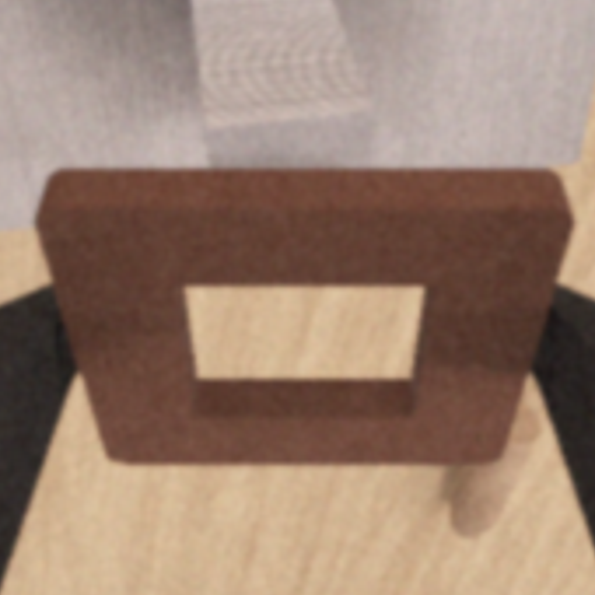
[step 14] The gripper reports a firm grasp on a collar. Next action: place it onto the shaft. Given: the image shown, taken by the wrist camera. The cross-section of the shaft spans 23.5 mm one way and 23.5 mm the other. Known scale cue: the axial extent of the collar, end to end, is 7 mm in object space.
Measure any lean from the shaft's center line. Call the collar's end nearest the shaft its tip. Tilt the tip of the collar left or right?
Left
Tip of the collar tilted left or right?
Right
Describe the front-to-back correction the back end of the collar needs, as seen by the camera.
Leaning toward the camera
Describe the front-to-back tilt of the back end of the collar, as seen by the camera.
Leaning away from the camera
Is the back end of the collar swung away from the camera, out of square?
Yes
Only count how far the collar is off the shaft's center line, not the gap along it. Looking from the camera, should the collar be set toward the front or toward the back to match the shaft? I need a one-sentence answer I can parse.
It should be set toward the front.
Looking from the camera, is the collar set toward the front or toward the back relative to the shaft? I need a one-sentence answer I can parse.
It is set toward the back.
